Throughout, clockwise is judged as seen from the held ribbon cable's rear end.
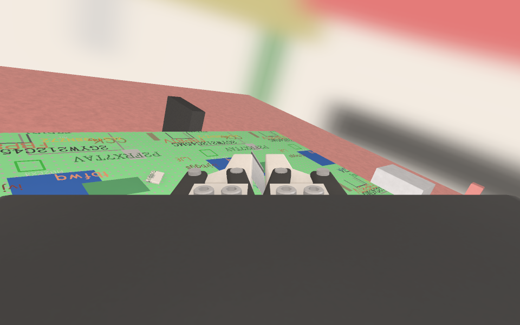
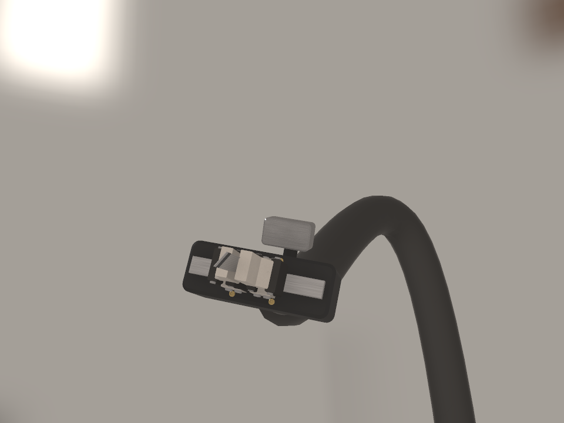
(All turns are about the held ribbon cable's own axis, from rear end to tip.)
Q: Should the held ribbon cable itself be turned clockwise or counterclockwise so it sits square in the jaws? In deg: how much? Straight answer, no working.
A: 31 degrees clockwise
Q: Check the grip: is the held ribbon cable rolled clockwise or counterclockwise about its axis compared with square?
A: Counterclockwise
